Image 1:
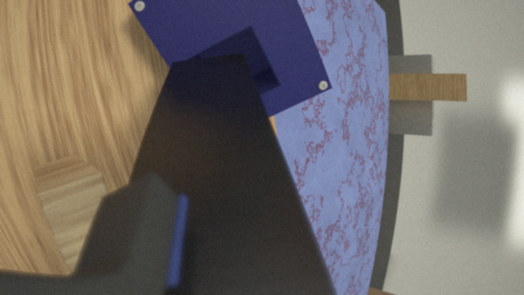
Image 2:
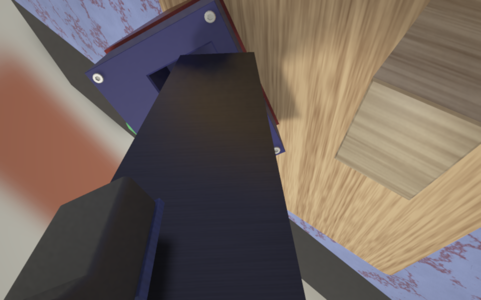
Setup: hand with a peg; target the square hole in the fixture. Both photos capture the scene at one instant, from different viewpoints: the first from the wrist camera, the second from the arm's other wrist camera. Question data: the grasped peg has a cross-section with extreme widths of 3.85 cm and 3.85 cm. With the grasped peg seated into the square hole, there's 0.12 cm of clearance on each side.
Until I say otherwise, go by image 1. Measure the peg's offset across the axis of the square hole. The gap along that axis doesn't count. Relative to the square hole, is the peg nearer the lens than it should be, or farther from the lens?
Farther

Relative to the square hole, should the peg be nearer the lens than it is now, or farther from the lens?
Nearer

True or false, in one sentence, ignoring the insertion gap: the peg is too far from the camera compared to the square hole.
True, it is too far from the camera.

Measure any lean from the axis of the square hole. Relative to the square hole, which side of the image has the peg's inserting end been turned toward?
Left

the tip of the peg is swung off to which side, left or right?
left

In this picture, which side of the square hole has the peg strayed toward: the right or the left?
It has strayed toward the left.

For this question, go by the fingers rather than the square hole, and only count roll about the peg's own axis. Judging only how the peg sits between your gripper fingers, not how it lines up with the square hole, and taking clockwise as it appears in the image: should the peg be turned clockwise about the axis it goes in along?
No

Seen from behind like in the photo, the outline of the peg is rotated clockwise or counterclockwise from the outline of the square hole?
clockwise

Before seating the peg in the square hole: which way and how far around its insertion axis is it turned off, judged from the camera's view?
clockwise 23°

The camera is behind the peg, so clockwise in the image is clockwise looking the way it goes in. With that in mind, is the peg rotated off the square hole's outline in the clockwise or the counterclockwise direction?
It's rotated off in the clockwise direction.
